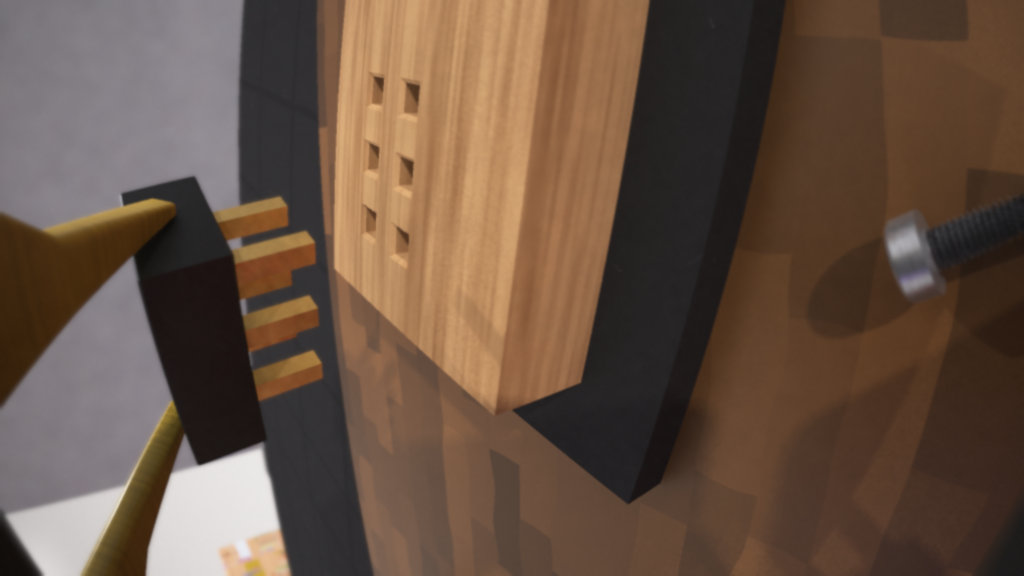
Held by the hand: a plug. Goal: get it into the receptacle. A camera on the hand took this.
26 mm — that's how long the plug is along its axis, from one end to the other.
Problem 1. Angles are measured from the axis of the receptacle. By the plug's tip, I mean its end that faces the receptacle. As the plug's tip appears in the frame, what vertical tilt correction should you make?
Tip tilted down
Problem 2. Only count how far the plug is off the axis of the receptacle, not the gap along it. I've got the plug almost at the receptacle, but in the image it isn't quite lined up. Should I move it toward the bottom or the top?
top
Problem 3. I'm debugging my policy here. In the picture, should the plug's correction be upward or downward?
Upward
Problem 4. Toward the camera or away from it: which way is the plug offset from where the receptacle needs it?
Away
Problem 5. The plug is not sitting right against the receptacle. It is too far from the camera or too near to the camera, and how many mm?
Too far from the camera, by 7 mm.
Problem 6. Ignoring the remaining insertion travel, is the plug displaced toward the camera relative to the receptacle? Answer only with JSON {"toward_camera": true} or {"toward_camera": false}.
{"toward_camera": false}
